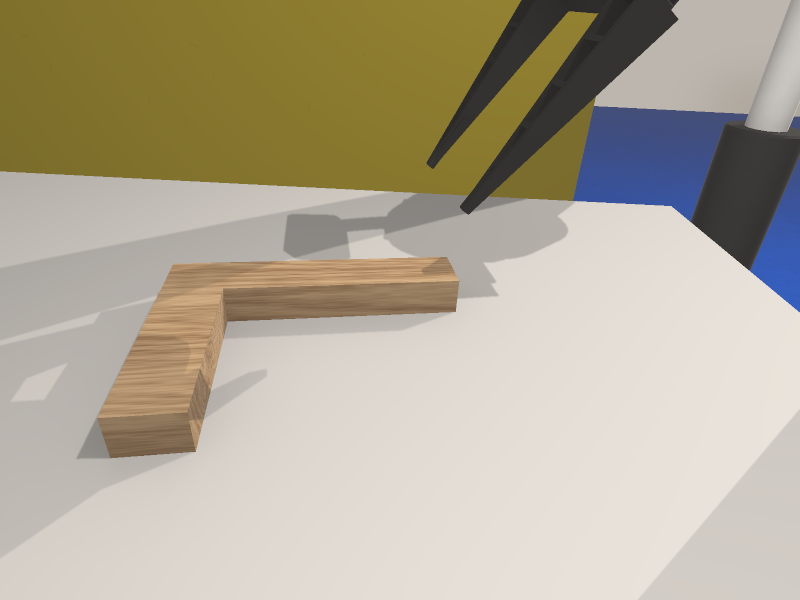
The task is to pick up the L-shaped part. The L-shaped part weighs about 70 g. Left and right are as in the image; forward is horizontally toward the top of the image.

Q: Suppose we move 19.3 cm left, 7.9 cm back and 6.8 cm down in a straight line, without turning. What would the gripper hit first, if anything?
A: The L-shaped part
